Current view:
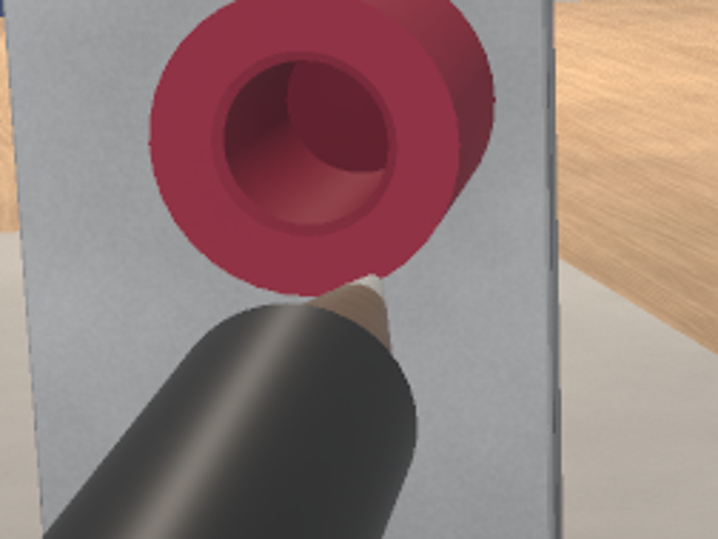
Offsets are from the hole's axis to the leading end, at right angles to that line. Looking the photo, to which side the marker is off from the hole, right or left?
Right
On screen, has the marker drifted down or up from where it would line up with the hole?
Down
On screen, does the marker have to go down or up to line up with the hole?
Up
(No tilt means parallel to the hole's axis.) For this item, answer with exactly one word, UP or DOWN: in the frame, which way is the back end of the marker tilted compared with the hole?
DOWN
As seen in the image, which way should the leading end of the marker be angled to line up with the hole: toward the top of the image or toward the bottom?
bottom
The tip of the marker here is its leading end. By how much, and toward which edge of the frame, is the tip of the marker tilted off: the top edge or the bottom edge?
3° toward the top edge
